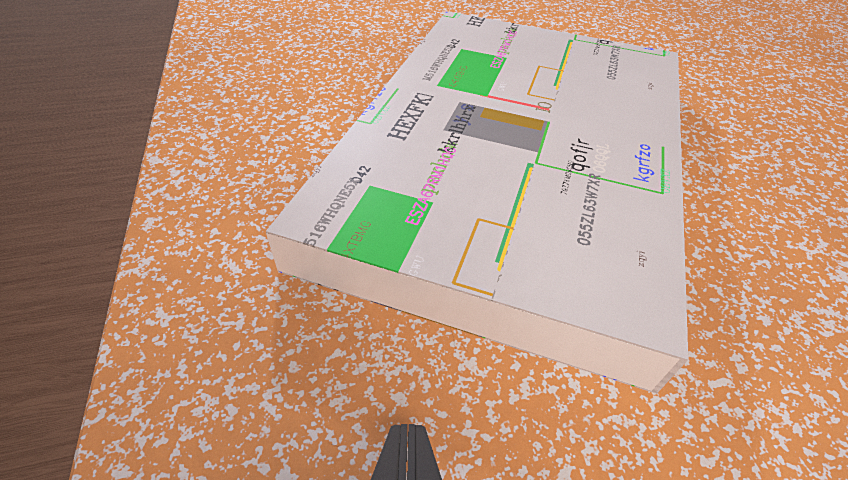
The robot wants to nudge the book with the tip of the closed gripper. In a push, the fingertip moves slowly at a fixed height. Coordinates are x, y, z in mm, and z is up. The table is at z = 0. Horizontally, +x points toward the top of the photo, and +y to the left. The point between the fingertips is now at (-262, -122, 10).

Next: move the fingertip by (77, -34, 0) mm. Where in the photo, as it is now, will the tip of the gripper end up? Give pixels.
(495, 244)

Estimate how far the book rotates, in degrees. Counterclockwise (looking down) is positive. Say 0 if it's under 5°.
0

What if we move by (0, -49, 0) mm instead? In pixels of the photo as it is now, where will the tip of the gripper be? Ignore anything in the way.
(571, 433)
